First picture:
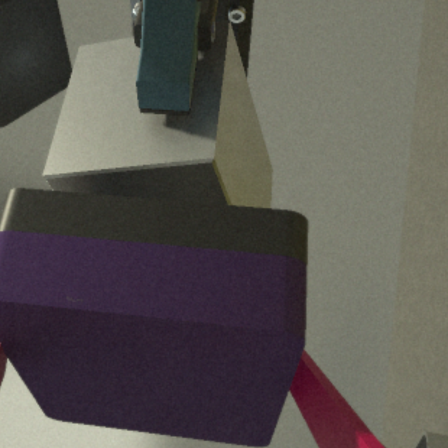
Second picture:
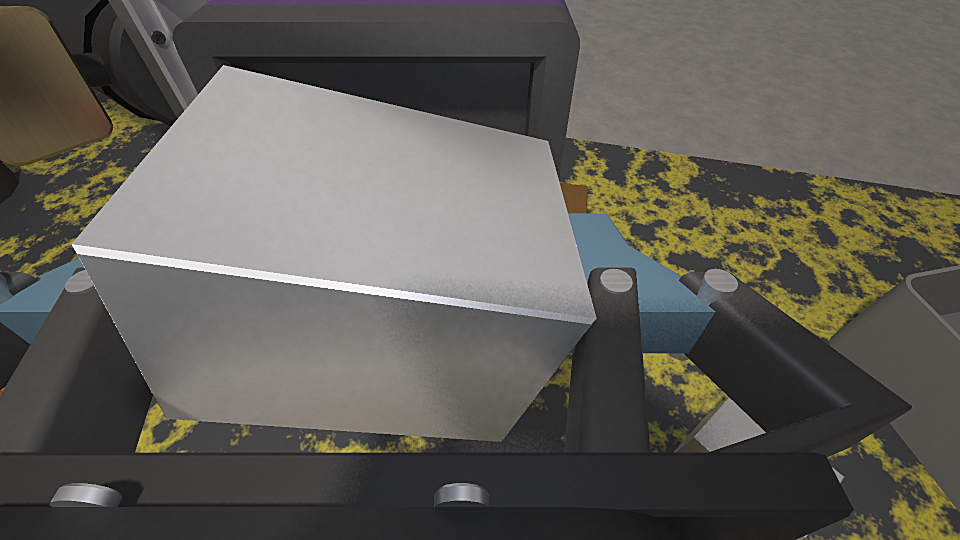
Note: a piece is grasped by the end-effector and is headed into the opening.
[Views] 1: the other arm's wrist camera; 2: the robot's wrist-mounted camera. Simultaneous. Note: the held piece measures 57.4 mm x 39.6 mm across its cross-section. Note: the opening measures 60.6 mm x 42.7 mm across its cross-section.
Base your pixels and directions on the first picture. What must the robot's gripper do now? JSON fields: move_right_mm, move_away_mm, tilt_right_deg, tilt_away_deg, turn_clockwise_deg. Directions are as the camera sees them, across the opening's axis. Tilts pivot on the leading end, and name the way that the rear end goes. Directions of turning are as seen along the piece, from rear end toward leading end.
{"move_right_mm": 0.9, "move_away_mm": 0.2, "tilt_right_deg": 0, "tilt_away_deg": -2, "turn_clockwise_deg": -15}
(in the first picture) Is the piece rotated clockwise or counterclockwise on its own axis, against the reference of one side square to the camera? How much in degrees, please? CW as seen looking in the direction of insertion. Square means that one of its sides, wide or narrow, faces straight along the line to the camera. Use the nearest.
clockwise, 22 deg
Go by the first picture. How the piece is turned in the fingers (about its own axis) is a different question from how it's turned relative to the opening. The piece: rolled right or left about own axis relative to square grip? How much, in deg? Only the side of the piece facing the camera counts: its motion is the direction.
left, 15 deg
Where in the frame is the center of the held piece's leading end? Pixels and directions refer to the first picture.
[163, 242]
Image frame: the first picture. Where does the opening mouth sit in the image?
[160, 289]
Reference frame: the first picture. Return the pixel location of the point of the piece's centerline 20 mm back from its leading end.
[173, 177]
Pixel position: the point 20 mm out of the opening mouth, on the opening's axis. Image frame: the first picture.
[170, 217]
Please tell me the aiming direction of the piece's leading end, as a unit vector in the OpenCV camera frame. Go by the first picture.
[-0.15, 0.82, -0.55]
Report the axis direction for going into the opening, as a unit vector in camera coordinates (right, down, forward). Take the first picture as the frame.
[-0.15, 0.85, -0.51]
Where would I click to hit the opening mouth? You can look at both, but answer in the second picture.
[396, 160]
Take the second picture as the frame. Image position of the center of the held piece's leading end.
[386, 191]
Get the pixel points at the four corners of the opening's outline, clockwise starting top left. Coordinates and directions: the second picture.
[226, 67], [535, 67], [520, 229], [293, 229]
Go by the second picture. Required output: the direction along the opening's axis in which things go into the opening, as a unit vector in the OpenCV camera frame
[0.00, -0.73, 0.68]
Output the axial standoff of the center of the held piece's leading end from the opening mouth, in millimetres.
12.6 mm
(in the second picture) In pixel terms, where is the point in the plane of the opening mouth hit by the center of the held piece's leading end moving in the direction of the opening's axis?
[394, 157]
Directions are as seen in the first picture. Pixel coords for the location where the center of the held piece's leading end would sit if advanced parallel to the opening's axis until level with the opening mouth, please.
[157, 288]
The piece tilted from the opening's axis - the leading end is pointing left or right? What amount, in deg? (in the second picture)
left, 2 deg
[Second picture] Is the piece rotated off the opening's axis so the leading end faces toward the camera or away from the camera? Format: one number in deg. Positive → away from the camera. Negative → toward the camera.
1
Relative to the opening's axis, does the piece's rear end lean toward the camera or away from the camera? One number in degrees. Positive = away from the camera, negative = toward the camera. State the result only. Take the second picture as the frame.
-1
